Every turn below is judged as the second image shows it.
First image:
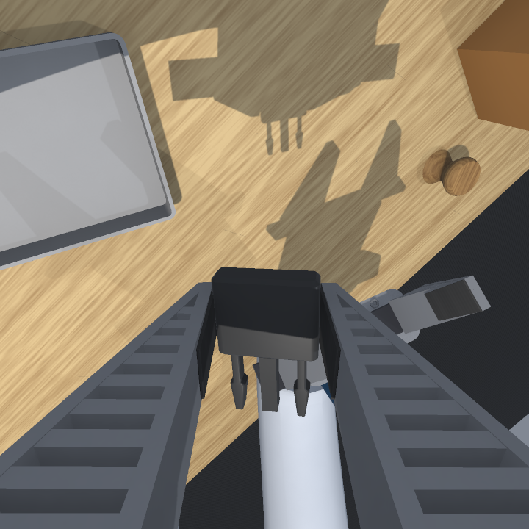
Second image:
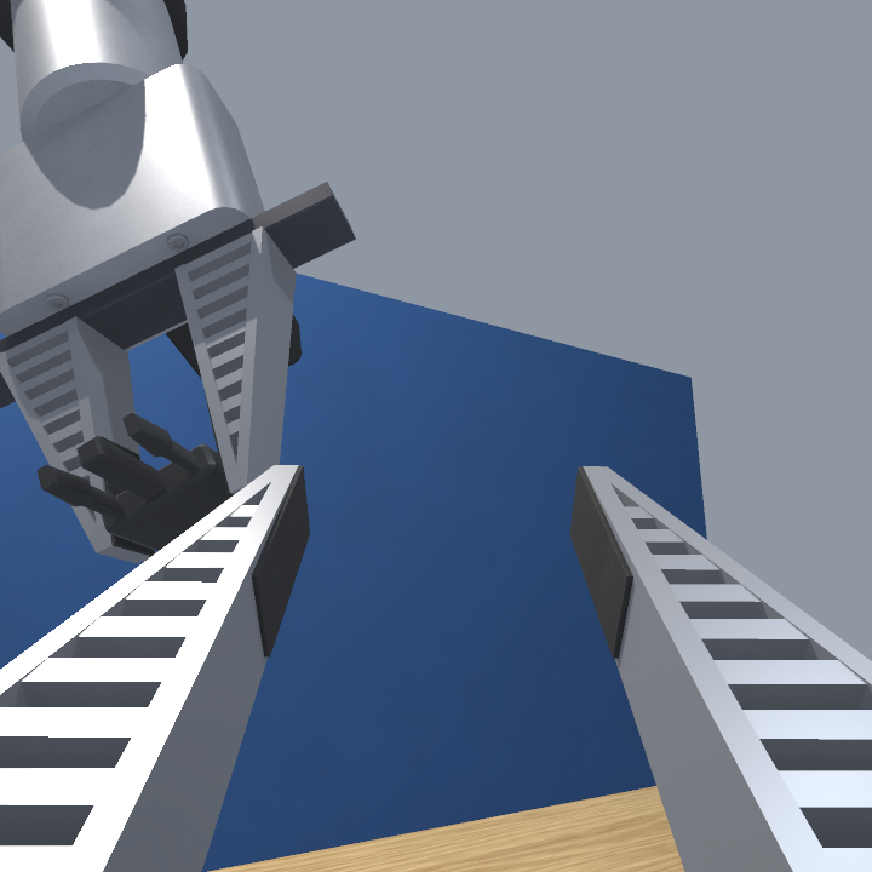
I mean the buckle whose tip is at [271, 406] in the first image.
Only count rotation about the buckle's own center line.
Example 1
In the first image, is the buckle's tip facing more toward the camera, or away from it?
away
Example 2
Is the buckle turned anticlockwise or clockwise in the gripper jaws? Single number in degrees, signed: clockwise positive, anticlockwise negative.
-10
